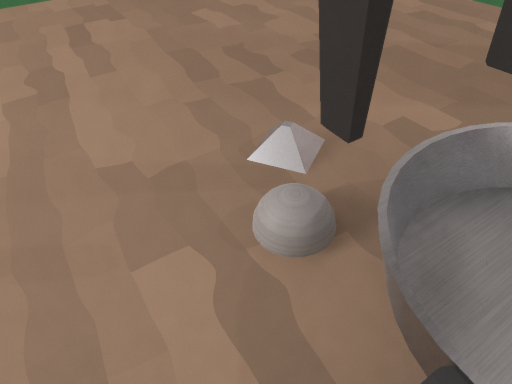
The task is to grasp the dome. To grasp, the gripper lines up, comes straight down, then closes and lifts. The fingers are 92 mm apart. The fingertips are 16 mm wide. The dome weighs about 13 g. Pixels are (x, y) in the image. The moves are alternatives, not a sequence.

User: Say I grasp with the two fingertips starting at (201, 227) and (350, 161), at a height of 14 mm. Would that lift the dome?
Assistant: No.

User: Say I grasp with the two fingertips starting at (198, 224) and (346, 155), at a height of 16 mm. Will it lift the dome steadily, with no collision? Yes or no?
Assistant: No
